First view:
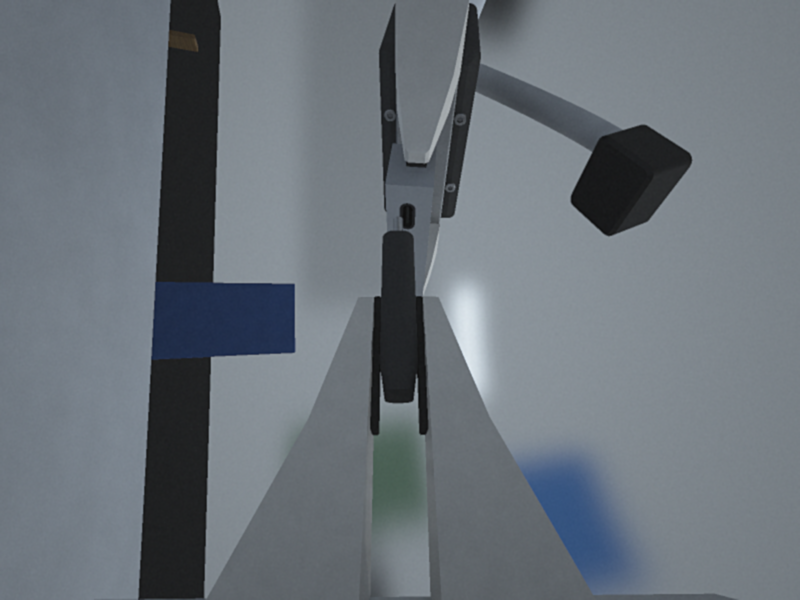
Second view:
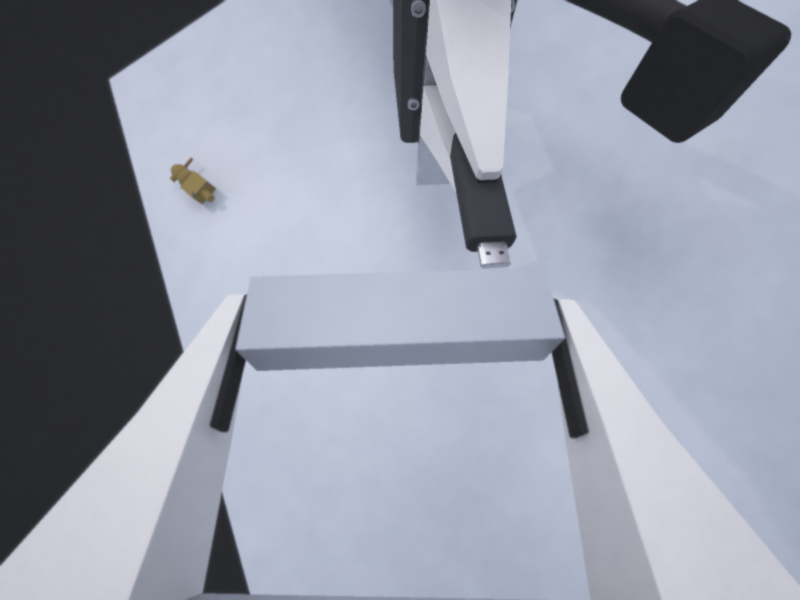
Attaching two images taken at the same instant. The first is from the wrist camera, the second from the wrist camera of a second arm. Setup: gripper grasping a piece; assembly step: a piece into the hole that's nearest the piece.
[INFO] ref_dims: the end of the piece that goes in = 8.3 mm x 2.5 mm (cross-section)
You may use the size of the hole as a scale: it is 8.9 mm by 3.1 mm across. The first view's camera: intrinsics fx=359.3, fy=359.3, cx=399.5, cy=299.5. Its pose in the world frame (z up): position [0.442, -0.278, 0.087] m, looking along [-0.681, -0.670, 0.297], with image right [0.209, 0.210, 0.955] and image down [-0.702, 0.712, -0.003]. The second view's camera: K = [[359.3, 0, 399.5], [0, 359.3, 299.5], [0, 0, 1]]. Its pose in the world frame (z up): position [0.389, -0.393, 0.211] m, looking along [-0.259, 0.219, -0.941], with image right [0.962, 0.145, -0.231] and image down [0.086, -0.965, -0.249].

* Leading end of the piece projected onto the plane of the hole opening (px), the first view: (400, 208)
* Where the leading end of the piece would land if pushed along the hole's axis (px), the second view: (500, 288)
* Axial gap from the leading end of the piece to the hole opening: 7.3 mm
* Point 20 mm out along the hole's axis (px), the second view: (478, 225)
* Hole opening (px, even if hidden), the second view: (490, 285)
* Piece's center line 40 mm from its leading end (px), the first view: (398, 363)

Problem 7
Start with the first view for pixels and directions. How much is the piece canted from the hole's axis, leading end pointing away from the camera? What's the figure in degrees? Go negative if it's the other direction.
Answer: -1
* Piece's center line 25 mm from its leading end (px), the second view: (480, 192)
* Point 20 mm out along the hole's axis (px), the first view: (400, 270)
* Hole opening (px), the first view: (407, 216)

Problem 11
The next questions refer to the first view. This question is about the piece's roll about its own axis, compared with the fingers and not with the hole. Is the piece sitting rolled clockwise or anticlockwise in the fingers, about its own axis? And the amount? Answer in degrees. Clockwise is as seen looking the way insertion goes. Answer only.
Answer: 0°
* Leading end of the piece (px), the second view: (495, 266)

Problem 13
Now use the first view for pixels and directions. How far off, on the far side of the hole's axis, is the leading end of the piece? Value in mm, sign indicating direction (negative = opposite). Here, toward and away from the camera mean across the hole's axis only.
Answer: -3.0

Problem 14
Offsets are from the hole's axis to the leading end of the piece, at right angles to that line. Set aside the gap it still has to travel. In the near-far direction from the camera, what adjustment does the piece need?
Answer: Move it farther from the camera.
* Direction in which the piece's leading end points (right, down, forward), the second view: [0.07, 0.91, -0.41]

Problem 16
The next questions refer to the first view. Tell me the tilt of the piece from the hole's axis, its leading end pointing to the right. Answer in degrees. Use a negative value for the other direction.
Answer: -6

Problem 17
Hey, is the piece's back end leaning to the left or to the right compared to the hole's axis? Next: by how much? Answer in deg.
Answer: Right, 6°
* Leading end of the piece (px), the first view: (397, 226)

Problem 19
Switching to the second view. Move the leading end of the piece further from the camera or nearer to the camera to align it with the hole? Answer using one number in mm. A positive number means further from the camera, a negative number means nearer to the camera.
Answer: -3.0

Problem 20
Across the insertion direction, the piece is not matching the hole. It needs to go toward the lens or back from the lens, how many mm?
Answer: Toward the lens, 3.0 mm.

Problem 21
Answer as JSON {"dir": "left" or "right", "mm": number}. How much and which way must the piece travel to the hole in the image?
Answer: {"dir": "left", "mm": 2.4}
